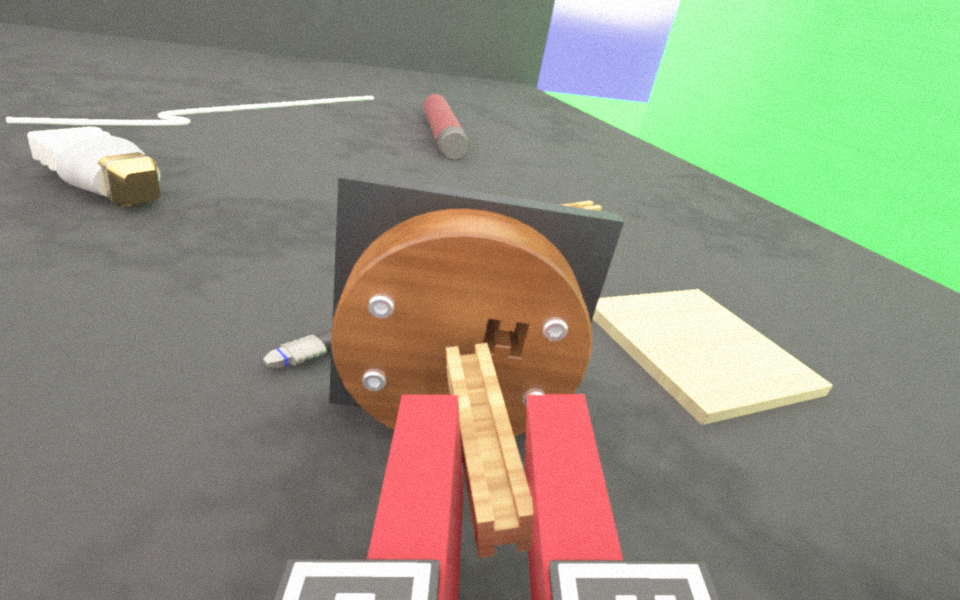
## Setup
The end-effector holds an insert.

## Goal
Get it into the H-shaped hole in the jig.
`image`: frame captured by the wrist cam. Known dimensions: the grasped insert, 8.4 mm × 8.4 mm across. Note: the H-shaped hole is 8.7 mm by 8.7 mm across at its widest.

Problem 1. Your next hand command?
Swing the insert's back end 8 degrees left and 2 degrees towards the camera, pivoting on its tip. Twist it 11 degrees clockwise, as seen from its back end. Shift the insert 8 mm right and 3 mm towards the camera. Then slide it straight in.

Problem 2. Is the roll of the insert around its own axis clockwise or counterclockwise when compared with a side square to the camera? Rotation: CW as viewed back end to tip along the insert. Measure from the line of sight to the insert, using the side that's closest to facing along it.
Clockwise

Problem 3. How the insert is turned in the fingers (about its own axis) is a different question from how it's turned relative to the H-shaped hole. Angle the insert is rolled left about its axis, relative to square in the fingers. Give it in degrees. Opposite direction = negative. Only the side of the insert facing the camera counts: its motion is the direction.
0
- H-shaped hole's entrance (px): (504, 339)
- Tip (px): (467, 361)
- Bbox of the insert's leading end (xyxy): [446, 343, 487, 378]
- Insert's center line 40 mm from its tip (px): (505, 532)
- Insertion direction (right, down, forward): [-0.01, -0.50, 0.86]
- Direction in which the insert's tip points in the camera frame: [-0.16, -0.53, 0.84]
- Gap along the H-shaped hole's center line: 4 mm
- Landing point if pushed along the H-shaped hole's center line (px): (467, 351)
